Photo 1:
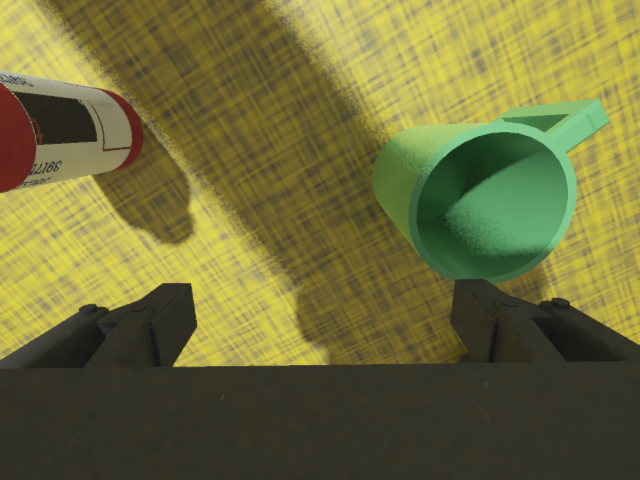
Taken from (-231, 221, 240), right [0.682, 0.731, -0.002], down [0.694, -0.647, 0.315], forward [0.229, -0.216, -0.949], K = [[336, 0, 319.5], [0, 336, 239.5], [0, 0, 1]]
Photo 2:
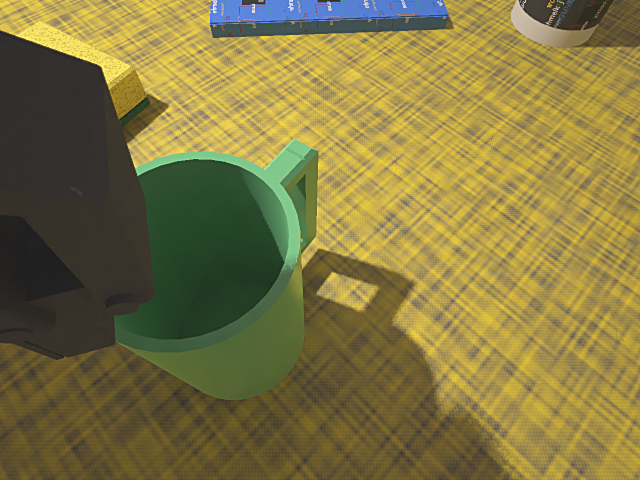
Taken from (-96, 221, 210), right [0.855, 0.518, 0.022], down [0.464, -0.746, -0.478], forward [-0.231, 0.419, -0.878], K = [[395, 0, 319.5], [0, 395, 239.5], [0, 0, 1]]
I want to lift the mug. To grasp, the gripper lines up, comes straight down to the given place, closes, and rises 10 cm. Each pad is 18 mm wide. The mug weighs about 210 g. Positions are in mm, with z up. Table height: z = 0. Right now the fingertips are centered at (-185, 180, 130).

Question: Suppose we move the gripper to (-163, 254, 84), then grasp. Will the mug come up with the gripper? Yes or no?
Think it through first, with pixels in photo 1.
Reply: Open fingertips: (369, 191) and (573, 188)
Their height above the table: 84 mm
Way in: clear.
The fingers overlap it by 20 mm from their tips.
Width at the pads: 68 mm
Once gripped, the pads press on it head-on.
Weight: about 210 g
Center of mass: (453, 180), 5 mm horizontally from the middle of where it's gripped
The pads can hold that.
Answer: Yes

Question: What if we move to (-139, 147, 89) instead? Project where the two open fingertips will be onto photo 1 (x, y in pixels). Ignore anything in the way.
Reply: (248, 359) and (425, 357)

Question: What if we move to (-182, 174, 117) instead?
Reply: (203, 302) and (434, 299)

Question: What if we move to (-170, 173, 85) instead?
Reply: (240, 288) and (426, 286)
